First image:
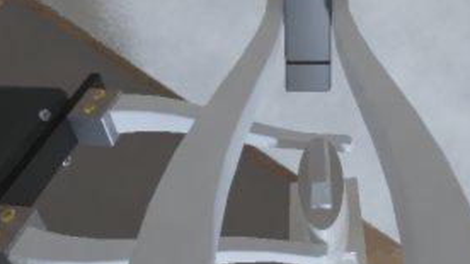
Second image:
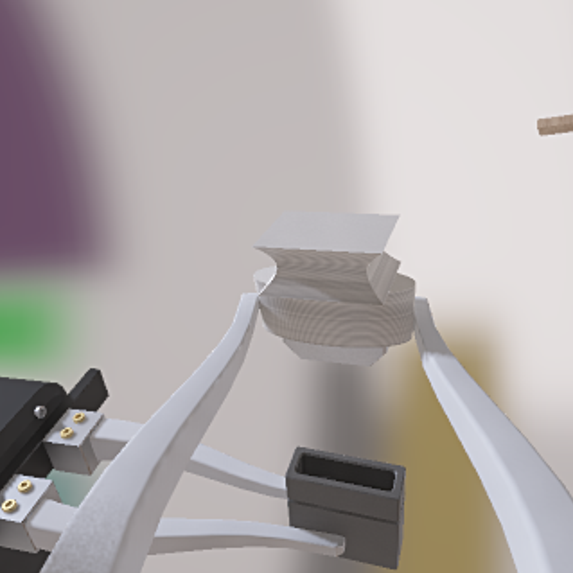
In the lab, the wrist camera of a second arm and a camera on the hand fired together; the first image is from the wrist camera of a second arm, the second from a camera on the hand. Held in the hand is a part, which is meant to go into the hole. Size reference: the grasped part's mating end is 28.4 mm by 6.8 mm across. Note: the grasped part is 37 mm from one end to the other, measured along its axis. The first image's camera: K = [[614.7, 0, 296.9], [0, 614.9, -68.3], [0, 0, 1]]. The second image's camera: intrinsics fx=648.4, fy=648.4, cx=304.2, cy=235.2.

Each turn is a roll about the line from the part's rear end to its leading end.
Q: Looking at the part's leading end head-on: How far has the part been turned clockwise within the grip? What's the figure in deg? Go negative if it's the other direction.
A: -14.5
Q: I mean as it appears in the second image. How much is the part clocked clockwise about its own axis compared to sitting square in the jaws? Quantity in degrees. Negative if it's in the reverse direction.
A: 14.5
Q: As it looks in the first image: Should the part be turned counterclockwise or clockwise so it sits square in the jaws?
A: clockwise
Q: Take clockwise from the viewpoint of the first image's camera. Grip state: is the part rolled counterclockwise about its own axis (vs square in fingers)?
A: yes
